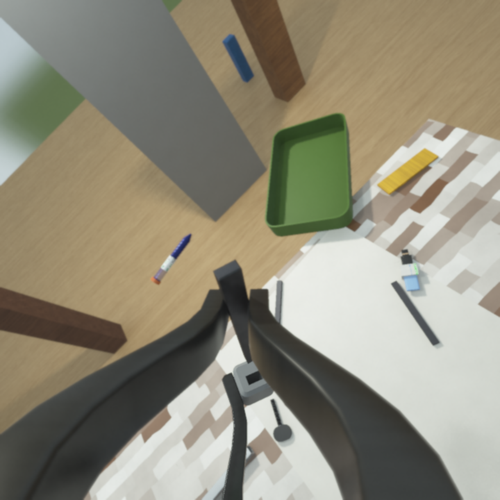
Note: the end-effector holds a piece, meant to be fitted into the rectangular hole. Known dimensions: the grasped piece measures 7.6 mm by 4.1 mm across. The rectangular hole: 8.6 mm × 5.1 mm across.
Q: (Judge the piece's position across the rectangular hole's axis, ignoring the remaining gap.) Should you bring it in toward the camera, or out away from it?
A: In toward the camera
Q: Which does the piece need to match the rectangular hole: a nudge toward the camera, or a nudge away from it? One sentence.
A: It needs a nudge toward the camera.
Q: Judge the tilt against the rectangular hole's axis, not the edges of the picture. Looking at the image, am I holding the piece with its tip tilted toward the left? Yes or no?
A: No
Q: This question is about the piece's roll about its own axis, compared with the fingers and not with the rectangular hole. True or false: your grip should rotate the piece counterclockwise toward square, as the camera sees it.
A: False
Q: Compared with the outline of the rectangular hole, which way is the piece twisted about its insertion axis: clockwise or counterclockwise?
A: It's twisted counterclockwise.
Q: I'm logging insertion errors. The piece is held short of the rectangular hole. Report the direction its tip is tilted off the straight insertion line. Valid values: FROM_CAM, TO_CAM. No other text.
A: FROM_CAM
